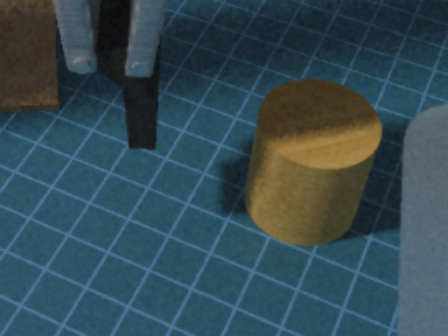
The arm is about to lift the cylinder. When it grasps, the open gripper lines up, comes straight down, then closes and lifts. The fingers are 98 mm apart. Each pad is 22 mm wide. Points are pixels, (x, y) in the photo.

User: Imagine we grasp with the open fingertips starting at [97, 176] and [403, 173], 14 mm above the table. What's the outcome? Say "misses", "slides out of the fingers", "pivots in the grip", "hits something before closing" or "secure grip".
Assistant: secure grip
